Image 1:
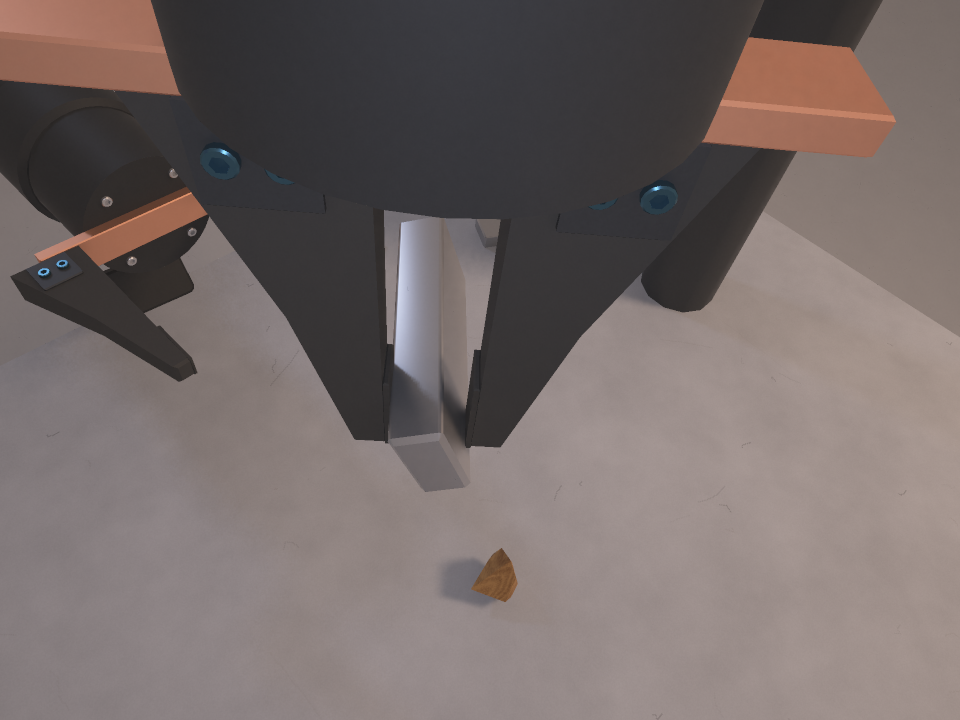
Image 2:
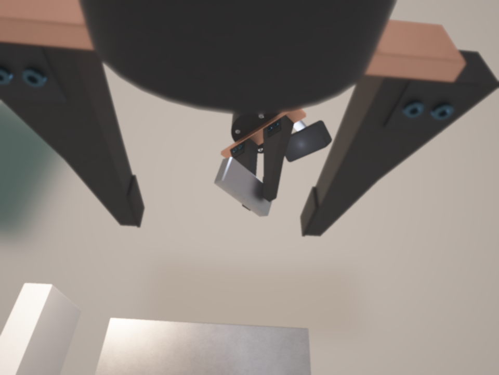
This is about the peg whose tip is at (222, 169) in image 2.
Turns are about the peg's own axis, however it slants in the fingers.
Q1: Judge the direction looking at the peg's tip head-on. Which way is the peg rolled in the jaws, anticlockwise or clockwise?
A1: Clockwise

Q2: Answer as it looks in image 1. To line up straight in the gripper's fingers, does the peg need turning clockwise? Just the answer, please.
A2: Yes

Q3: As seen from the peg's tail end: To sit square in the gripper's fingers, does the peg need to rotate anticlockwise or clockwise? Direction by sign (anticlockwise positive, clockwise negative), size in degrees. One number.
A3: -17

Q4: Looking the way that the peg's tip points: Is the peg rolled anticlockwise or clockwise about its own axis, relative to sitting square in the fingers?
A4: Anticlockwise
